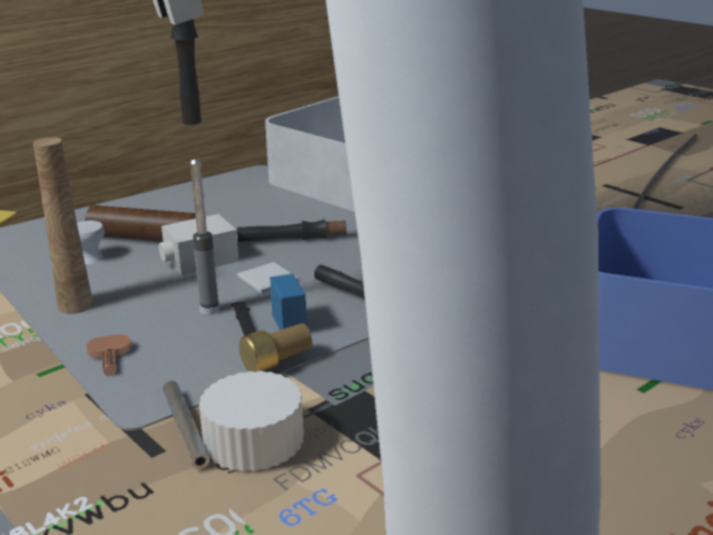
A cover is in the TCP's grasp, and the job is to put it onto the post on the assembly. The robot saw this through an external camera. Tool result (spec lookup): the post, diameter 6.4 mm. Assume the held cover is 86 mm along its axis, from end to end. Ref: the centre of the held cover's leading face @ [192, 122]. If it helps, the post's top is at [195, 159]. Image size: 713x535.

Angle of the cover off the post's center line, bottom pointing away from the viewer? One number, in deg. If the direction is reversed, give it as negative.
0

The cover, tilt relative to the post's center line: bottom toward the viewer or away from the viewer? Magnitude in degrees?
0°

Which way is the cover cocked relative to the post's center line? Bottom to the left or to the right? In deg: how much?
0°

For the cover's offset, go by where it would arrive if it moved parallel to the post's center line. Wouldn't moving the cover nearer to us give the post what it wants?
No

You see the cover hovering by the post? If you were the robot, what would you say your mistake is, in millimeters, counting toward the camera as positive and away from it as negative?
+5.3 mm

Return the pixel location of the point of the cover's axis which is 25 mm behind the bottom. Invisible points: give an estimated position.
[188, 81]

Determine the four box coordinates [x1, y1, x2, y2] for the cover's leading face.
[182, 119, 201, 125]

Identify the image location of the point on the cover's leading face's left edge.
[182, 123]

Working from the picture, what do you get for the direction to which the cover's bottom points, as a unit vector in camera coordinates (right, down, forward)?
[0.01, 0.90, 0.44]

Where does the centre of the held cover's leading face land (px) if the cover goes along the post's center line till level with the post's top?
[196, 162]

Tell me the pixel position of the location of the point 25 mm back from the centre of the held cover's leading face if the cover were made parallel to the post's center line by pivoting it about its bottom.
[188, 81]
